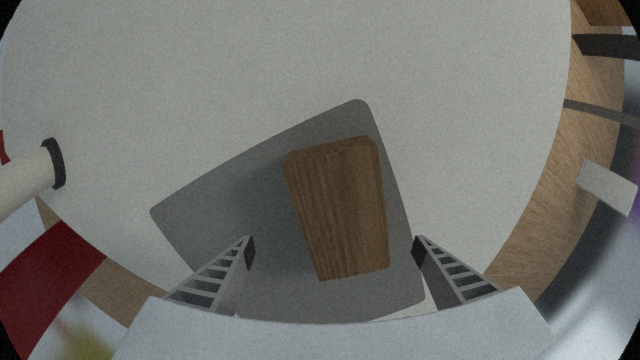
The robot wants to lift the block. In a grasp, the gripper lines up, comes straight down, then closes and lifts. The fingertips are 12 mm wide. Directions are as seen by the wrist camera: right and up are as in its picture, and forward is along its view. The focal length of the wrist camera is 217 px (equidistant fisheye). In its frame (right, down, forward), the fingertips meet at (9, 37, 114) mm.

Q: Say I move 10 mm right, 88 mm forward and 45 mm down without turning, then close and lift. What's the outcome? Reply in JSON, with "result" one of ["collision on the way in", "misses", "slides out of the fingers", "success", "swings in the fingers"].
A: {"result": "slides out of the fingers"}

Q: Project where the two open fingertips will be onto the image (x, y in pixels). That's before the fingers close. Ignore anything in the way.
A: (292, 262) and (382, 261)
